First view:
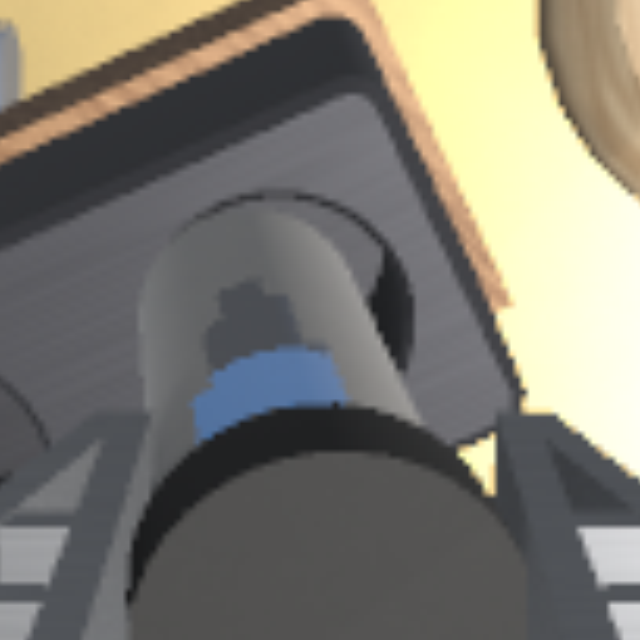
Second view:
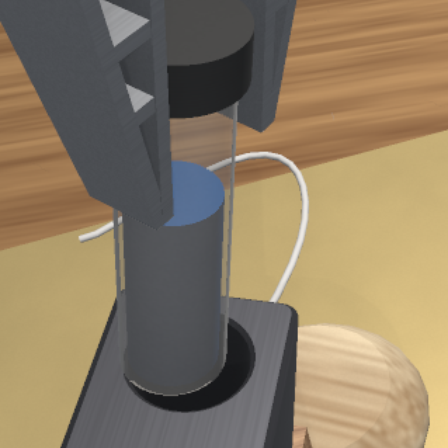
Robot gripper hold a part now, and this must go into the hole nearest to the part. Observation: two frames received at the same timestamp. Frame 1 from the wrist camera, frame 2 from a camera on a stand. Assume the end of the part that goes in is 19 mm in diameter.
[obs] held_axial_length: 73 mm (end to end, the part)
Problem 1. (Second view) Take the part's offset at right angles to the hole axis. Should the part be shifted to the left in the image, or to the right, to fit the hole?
It should be shifted to the right.
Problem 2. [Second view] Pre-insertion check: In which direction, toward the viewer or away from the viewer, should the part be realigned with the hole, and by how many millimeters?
Away from the viewer, 0.9 mm
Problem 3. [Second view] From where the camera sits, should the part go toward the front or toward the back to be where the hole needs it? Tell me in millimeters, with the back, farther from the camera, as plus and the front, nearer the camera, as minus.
+0.9 mm
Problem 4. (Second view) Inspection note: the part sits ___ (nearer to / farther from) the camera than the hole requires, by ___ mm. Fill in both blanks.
Nearer to, 0.9 mm
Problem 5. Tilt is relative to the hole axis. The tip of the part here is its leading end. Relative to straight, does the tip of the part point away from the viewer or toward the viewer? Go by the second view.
toward
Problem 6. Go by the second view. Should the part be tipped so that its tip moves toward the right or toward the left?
Its tip should move toward the right.
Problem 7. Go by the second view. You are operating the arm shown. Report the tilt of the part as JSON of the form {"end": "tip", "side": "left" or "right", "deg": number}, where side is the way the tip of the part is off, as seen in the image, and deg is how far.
{"end": "tip", "side": "left", "deg": 3}
